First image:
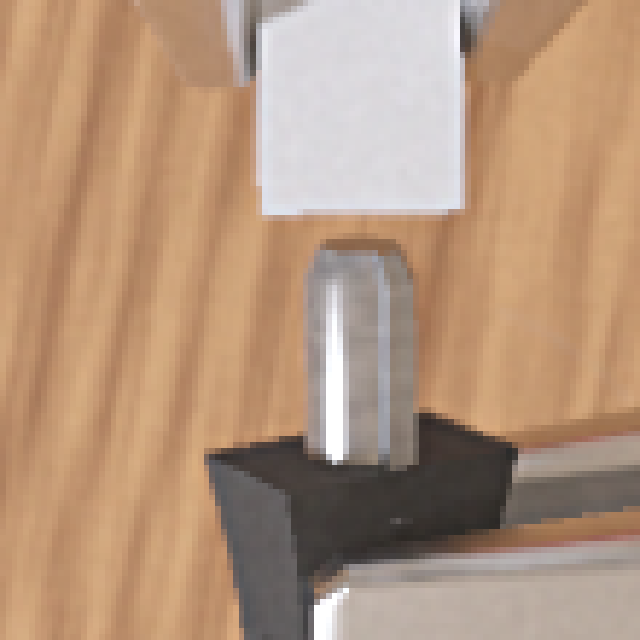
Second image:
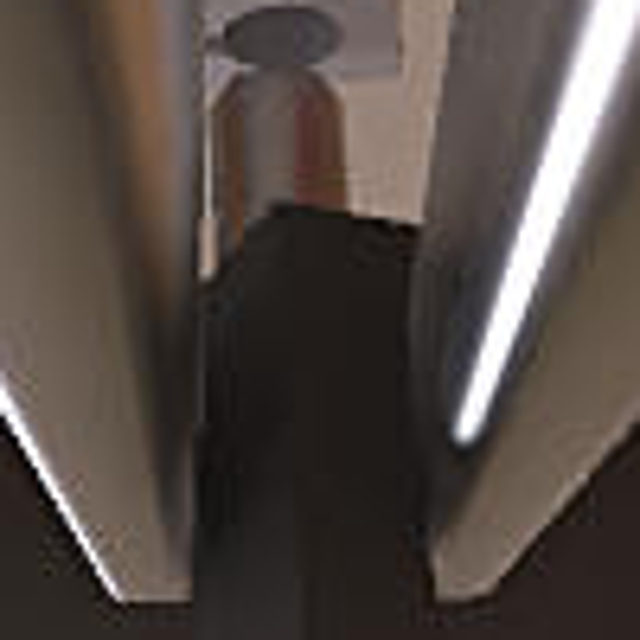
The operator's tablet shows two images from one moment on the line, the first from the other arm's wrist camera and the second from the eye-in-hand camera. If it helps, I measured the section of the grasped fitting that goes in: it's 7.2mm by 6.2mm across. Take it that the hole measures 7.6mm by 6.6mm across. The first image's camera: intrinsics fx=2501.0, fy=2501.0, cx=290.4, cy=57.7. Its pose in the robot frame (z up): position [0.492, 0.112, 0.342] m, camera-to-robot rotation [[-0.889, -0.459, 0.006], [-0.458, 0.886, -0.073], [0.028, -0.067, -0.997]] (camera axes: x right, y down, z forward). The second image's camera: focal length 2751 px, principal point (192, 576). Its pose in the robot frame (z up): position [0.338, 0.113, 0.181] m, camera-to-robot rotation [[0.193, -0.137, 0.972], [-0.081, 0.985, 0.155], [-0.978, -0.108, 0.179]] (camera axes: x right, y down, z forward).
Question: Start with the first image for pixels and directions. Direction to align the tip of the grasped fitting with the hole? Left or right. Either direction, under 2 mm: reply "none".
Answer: none

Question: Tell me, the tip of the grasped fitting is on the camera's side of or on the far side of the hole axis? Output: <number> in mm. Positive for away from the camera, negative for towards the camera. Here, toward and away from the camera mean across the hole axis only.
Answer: 0.0

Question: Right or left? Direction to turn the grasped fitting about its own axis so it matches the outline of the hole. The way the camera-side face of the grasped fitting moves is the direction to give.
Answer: Left
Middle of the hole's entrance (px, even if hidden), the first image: (356, 191)
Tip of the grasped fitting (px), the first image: (359, 244)
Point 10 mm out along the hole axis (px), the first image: (358, 370)
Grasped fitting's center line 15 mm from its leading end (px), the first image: (361, 509)
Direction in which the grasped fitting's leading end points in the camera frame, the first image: [-0.01, -0.99, -0.13]
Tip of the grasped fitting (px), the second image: (284, 85)
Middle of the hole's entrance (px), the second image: (281, 38)
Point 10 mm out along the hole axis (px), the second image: (289, 204)
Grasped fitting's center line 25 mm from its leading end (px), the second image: (308, 521)
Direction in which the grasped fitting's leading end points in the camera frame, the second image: [-0.04, -0.93, 0.35]
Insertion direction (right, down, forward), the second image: [-0.03, -0.93, 0.35]
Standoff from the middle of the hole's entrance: 3.0 mm
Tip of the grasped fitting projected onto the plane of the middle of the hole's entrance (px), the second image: (282, 37)
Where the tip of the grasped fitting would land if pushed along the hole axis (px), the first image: (358, 191)
